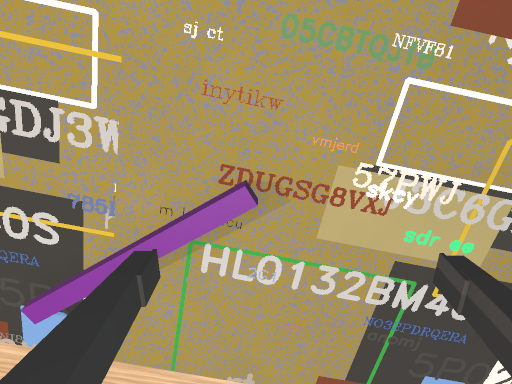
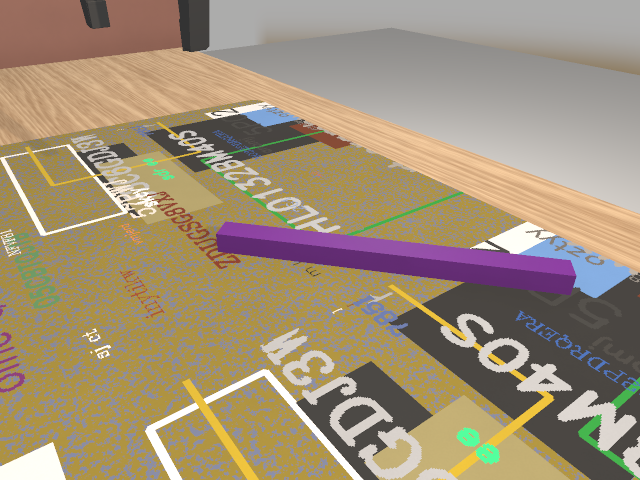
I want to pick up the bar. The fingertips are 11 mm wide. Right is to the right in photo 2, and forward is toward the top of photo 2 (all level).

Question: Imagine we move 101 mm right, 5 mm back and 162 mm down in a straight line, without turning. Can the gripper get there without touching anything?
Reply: No
